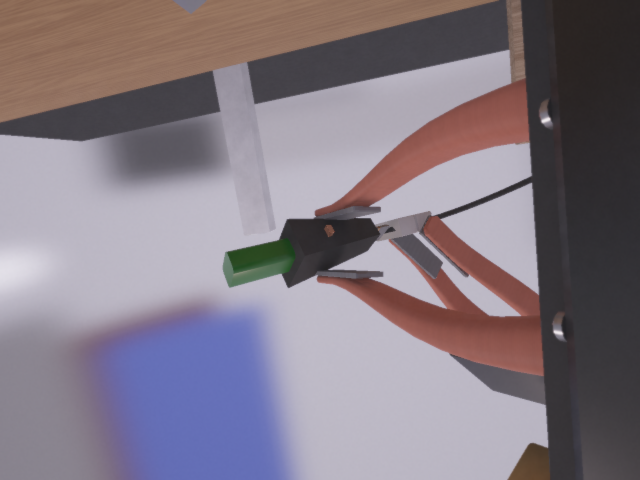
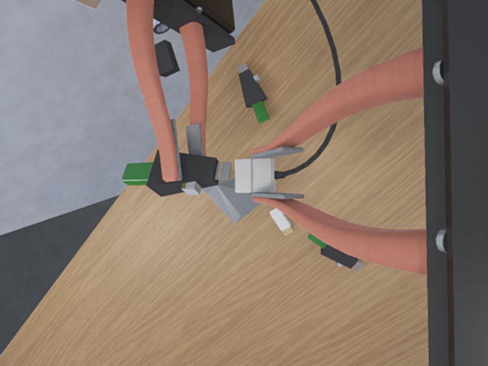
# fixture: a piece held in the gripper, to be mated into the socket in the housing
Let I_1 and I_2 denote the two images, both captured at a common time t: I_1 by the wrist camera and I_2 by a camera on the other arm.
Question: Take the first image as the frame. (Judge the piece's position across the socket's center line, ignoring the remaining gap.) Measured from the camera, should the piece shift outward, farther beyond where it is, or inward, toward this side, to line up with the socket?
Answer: Outward
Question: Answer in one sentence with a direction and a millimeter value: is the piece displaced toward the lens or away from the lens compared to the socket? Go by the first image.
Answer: It is displaced 3.4 mm toward the lens.
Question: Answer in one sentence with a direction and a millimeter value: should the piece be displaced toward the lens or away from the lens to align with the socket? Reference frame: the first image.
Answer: It should be displaced 3.4 mm away from the lens.
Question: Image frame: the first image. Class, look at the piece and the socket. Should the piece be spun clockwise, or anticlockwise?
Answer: clockwise
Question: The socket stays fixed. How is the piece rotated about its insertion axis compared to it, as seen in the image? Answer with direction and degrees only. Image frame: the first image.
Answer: counterclockwise 26.8 degrees
